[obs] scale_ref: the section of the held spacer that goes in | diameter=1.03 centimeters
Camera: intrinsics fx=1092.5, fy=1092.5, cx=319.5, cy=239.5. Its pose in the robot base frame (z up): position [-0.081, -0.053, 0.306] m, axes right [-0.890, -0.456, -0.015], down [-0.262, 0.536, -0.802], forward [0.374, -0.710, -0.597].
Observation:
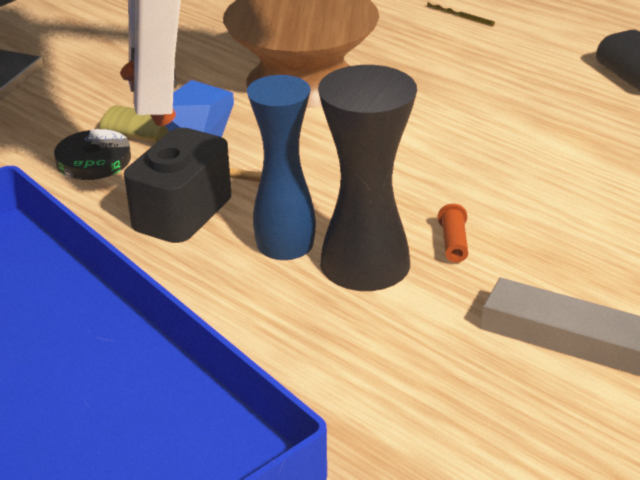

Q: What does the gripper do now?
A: Swing the held spacer's upper end 22° right, pivoting on its tip. Move the held spacer 0.6 mm left and 4.9 mm to the far side. Then guide it straight in.
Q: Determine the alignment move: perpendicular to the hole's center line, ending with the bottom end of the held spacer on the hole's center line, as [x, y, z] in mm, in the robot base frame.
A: [3.4, -3.6, 0.0]
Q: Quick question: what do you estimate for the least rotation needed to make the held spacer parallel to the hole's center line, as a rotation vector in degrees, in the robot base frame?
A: [14, -16, 0]
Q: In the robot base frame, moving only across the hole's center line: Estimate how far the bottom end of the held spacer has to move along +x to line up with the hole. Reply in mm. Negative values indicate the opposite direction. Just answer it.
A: 3.4
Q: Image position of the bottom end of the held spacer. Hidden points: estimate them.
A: [165, 118]
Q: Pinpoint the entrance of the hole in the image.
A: [168, 153]
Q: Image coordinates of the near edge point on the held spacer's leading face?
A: [166, 124]
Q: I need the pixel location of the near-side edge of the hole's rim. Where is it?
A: [168, 158]
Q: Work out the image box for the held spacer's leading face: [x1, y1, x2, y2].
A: [155, 111, 175, 126]
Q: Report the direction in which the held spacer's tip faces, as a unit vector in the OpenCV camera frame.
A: [0.37, 0.69, 0.62]
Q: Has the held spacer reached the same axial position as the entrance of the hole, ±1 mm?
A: No
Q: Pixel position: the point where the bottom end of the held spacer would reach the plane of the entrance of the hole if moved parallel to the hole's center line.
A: [170, 158]
